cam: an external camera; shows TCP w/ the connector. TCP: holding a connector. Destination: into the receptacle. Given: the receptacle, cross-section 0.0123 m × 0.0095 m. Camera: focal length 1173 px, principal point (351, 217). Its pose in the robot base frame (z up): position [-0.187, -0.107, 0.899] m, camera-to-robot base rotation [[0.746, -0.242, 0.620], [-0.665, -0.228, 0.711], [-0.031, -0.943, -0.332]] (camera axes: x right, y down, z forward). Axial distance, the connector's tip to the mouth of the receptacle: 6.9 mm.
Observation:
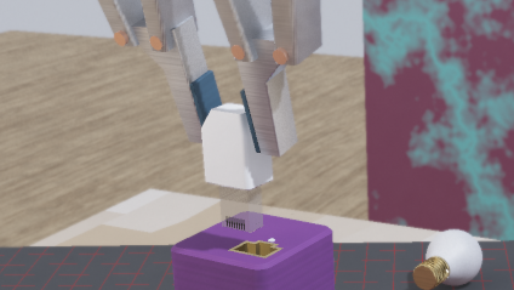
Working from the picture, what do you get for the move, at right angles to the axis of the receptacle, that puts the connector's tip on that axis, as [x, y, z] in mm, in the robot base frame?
[1.3, -4.5, 0.0]

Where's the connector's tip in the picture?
(242, 226)

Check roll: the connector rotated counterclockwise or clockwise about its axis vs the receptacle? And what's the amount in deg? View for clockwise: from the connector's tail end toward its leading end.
2° clockwise

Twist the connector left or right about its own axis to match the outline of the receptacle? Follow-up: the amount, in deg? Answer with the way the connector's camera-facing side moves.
2° right

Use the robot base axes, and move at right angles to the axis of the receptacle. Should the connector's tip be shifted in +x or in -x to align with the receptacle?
+x

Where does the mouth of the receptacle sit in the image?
(255, 249)

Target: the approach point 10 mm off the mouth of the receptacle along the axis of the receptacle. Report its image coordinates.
(253, 219)

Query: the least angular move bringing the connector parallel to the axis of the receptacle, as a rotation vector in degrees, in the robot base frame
[0, 1, 0]

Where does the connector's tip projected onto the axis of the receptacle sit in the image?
(254, 228)

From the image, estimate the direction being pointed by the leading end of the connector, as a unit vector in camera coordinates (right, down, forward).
[0.04, 0.94, 0.34]

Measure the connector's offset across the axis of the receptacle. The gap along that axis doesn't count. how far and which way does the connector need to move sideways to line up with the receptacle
3.7 mm right

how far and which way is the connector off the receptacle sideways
3.7 mm left

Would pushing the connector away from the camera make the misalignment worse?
Yes
